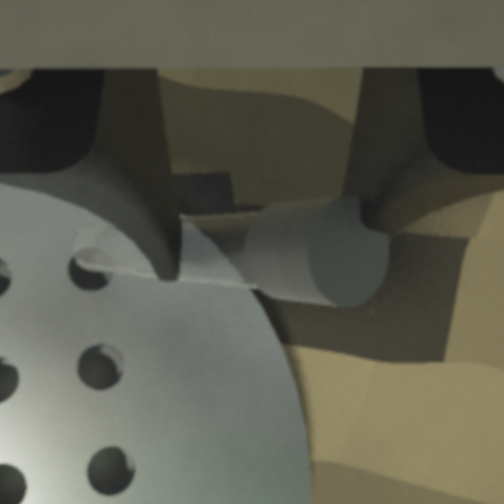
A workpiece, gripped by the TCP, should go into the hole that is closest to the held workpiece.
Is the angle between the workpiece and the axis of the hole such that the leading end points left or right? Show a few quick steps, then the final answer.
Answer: Leading end at (93, 247)
50 mm back along its center line: (211, 249)
If it were straight, that would be at (107, 154)
The difference has a component of 110.7 px right
At about 6.75 px/mm, that's 110.7 / 6.75 = 16.4 mm
Its tail end leans asin(16.4 / 50) = 19° that way, so its leading end points left
Answer: left

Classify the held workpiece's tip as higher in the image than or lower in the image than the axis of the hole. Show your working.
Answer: Leading end at (93, 247), hole at (91, 269)
Gap along the axis ≈ 13.7 mm
Pushed straight in, it lands at (91, 262)
Its miss has a component of 6.7 px up in the image
Scale that way ≈ 4.05 px/mm
Offset = 6.7 / 4.05 = 1.7 mm
Answer: higher

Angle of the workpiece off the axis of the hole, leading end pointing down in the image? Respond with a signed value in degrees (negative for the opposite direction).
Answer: -14

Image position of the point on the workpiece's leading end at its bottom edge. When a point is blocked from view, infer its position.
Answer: (90, 268)

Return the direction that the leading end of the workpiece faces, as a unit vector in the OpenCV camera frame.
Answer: [-0.55, -0.04, 0.84]
